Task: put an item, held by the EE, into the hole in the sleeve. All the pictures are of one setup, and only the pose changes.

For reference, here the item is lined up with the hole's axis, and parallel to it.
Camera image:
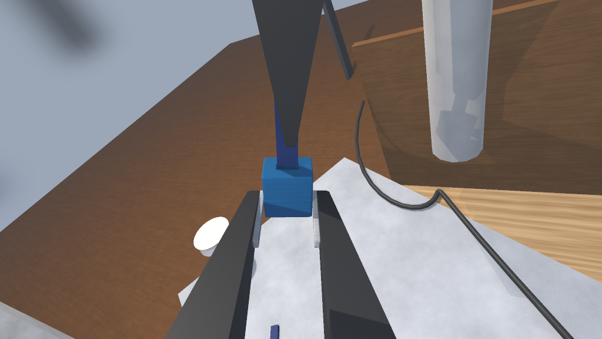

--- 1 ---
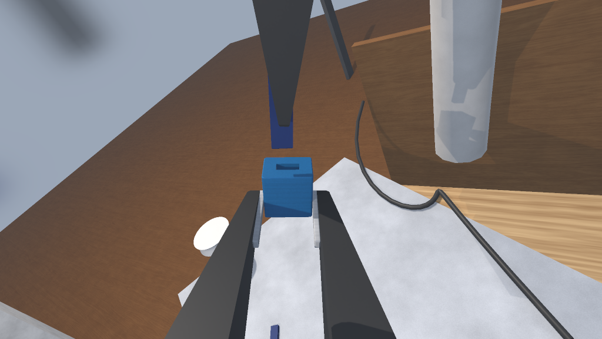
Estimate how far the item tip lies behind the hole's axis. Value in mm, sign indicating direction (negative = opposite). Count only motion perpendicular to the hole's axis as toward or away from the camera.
0.2
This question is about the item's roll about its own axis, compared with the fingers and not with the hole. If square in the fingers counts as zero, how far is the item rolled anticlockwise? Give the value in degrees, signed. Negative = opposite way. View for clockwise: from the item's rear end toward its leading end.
5
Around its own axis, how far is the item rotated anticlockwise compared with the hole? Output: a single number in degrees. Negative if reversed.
3
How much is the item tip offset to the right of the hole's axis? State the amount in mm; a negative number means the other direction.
-2.2
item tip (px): [282, 146]
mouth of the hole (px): [287, 166]
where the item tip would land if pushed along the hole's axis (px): [282, 166]
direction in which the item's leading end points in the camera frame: [-0.01, 0.82, 0.57]
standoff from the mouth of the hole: 10.5 mm

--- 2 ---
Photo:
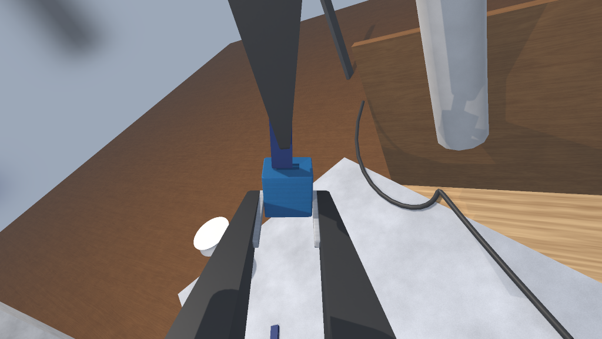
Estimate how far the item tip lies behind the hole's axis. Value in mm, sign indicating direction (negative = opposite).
0.0
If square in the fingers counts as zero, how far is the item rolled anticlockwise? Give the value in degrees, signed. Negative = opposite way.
-1
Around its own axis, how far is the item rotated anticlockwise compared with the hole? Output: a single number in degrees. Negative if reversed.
0
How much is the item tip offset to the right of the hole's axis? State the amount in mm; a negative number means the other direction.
-2.5
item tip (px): [282, 166]
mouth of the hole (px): [287, 166]
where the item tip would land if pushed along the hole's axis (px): [282, 166]
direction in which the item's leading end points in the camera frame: [0.00, 0.83, 0.56]
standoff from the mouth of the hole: 0.1 mm

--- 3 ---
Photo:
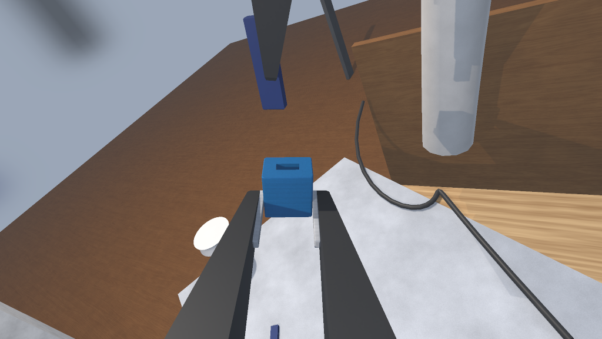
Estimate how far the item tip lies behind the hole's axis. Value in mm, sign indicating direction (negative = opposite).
-0.1
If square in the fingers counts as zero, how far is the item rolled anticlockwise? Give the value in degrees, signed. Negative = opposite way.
-17
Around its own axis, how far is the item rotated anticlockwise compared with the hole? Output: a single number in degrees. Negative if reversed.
-17
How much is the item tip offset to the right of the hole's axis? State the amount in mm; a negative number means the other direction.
-4.6
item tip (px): [275, 108]
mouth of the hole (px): [287, 166]
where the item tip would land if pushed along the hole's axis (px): [277, 167]
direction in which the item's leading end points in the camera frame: [0.14, 0.82, 0.56]
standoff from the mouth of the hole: 29.1 mm

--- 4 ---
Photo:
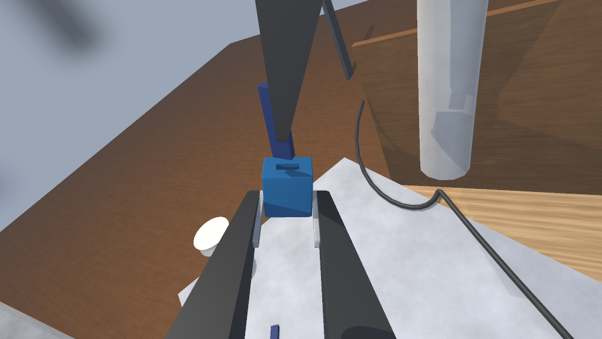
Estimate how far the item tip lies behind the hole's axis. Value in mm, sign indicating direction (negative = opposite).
-0.9
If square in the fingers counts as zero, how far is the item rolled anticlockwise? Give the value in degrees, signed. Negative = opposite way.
-26
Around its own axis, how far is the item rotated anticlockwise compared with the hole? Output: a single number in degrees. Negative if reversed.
-25
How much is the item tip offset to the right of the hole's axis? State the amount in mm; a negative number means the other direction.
-1.5
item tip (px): [284, 157]
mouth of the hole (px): [287, 166]
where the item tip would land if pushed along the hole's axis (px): [284, 167]
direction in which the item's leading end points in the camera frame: [0.13, 0.77, 0.62]
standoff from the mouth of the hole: 5.9 mm

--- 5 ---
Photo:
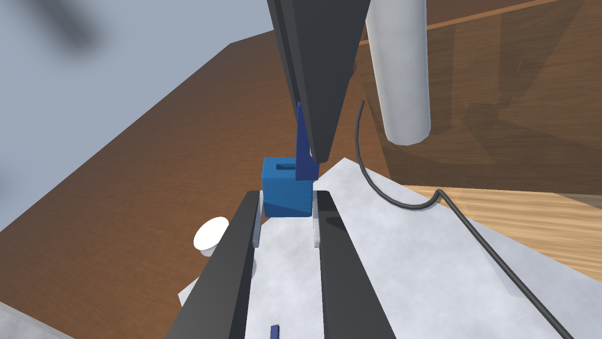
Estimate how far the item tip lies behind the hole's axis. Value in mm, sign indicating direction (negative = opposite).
-12.7
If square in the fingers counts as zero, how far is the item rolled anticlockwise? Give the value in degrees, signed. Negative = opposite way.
-12
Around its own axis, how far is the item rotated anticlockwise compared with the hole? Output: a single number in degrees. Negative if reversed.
3
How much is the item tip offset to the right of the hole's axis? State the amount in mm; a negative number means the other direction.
8.4
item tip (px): [306, 178]
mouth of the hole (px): [287, 166]
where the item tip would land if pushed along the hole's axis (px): [306, 182]
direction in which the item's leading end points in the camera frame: [-0.03, 0.79, 0.61]
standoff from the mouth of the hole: 2.5 mm

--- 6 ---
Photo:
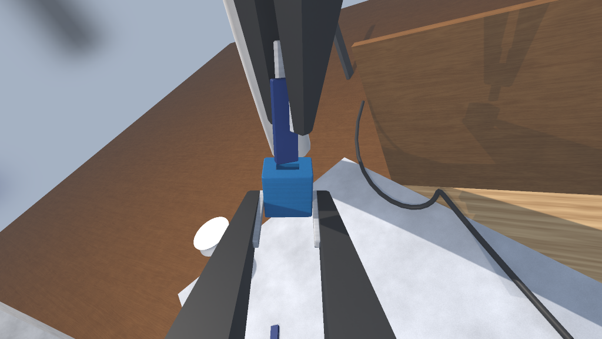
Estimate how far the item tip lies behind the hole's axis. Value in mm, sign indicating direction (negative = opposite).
-8.8
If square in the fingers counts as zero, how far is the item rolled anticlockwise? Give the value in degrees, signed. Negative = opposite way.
-22
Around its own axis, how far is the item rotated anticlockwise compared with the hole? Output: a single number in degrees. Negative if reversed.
20
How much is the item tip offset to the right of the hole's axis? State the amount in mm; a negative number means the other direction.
-0.5
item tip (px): [286, 161]
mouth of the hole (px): [287, 166]
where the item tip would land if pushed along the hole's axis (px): [286, 177]
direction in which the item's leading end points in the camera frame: [0.02, 0.89, 0.46]
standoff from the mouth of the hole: 8.4 mm

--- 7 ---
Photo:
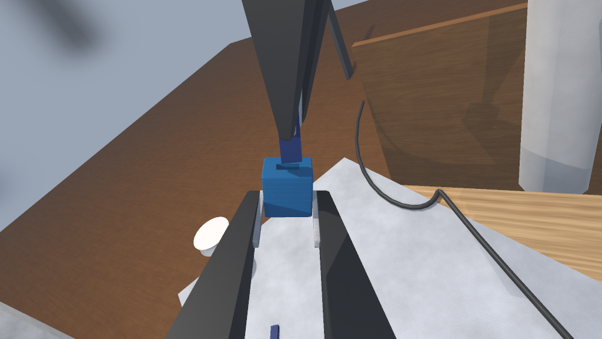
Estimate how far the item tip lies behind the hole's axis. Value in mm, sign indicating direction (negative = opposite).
-0.1
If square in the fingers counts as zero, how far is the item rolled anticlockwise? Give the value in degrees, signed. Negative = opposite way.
22
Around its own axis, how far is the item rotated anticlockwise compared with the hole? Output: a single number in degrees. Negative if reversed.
3
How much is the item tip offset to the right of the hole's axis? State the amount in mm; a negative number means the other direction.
1.9
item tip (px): [291, 161]
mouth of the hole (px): [287, 166]
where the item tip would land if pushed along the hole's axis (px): [291, 166]
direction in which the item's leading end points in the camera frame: [0.07, 0.89, 0.46]
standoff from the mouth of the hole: 2.9 mm
